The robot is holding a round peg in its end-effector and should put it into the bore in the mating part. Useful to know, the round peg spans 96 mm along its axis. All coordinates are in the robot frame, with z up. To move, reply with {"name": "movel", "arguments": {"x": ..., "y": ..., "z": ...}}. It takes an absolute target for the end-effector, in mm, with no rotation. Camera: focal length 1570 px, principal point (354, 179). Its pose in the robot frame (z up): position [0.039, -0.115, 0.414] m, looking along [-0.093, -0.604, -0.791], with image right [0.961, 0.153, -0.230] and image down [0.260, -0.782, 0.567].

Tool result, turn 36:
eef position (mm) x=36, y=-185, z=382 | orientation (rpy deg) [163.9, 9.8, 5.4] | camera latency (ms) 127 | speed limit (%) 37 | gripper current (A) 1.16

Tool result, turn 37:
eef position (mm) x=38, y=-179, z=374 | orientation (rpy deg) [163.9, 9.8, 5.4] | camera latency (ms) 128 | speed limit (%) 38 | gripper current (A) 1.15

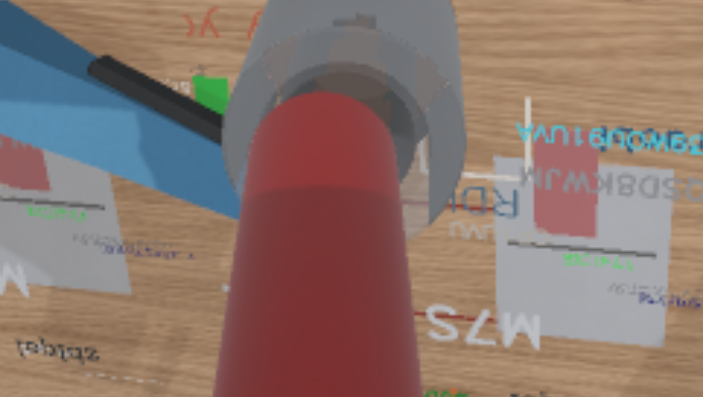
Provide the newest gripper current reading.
1.15 A
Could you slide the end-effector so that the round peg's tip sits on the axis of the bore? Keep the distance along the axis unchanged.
{"name": "movel", "arguments": {"x": 40, "y": -180, "z": 374}}
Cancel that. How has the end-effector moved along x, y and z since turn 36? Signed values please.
x=2, y=6, z=-8
